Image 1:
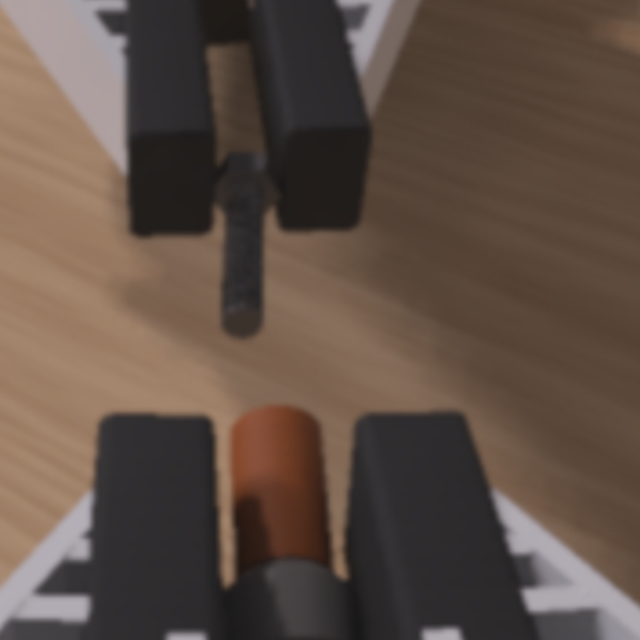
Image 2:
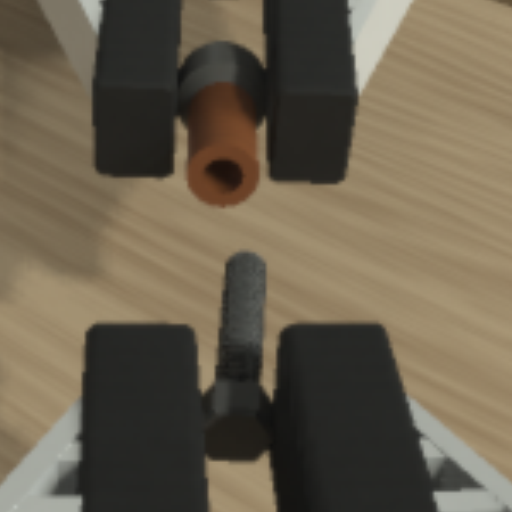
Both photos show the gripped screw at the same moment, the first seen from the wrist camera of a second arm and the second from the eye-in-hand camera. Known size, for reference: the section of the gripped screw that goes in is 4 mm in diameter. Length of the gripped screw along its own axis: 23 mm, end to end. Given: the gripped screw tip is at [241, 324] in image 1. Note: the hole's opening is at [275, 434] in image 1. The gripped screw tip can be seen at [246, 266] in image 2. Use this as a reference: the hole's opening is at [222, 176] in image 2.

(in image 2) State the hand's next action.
Tilt the gripped screw's tail end 4° right and 4° towards the camera, pivoting on its tip. Move the gripped screw 2.1 mm left and 1.7 mm towards the camera. Then push it straight in.
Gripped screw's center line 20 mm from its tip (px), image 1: [245, 189]
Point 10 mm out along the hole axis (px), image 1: [269, 344]
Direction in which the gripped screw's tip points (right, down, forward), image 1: [-0.05, 0.56, -0.83]
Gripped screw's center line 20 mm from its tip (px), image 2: [235, 416]
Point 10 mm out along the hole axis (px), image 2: [223, 229]
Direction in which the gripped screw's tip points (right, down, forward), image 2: [0.10, -0.47, 0.88]
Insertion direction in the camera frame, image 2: [0.04, -0.42, 0.91]
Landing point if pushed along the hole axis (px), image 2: [243, 190]
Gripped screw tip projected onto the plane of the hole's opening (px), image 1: [247, 447]
